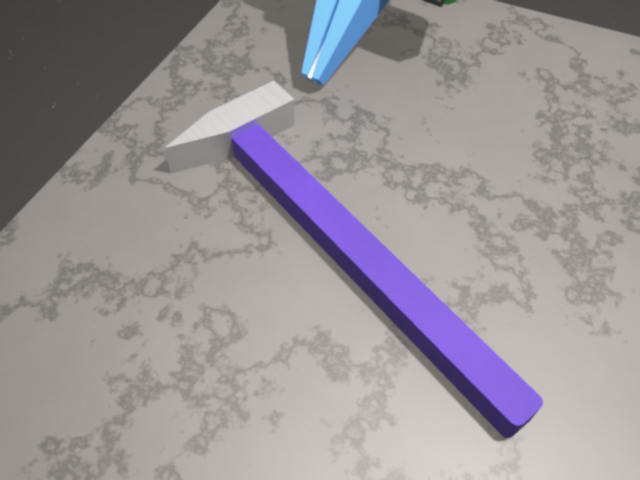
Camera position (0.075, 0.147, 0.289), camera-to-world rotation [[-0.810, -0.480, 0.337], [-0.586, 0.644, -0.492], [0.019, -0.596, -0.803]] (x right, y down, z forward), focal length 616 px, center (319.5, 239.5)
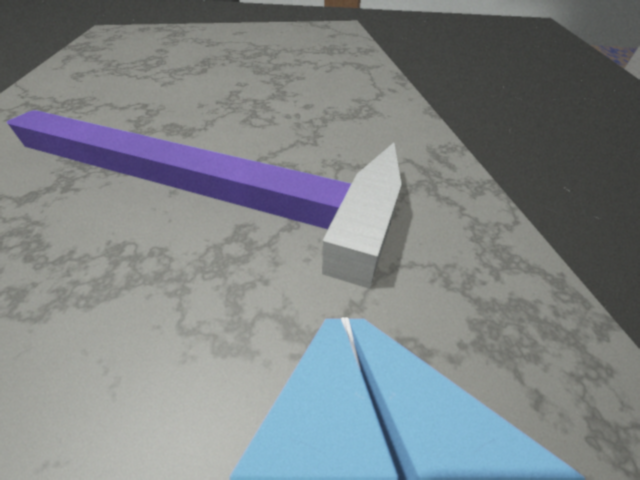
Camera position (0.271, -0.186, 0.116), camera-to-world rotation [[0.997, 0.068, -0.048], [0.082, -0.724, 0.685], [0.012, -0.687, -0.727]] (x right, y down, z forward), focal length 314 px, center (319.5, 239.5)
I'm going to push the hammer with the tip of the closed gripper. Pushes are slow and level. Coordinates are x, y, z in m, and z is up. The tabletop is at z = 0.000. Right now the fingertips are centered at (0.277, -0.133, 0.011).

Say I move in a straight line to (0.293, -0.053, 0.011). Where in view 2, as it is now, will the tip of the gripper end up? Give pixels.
(379, 198)

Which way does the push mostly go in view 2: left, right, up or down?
up

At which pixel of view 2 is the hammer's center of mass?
(332, 204)

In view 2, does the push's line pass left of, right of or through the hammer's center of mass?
Right of it

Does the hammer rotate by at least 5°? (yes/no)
yes
